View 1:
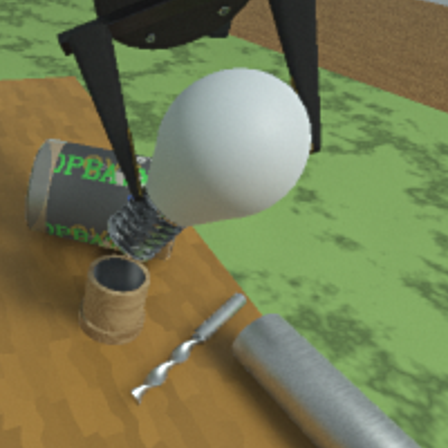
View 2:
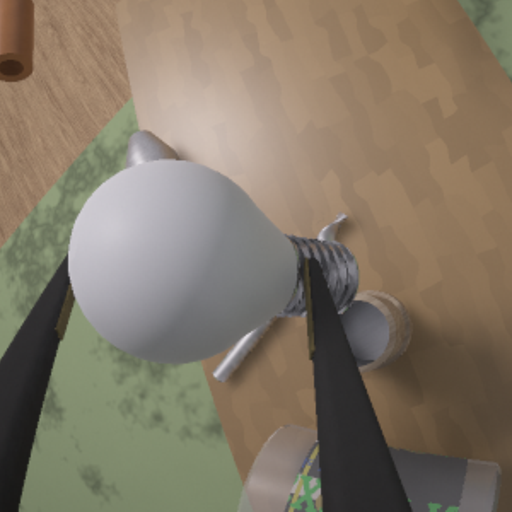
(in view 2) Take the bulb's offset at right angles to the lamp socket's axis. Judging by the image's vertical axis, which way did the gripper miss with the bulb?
Up
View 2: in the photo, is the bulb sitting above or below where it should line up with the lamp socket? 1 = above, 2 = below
1
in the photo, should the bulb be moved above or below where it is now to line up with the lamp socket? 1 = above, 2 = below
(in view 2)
2
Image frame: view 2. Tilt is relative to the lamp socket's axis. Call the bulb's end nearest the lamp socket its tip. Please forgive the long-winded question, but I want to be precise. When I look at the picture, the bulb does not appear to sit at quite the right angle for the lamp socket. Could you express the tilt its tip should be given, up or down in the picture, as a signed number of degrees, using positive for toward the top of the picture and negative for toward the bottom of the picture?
+2°
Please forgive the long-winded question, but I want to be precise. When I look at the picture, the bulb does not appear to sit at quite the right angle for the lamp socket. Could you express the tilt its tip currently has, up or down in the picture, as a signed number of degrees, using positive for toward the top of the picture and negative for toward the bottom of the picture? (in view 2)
-2°
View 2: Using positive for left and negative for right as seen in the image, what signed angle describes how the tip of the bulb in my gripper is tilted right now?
-31°
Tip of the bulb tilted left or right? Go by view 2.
Right
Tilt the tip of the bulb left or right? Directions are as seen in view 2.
Left
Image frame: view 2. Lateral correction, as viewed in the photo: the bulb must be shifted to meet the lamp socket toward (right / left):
Left
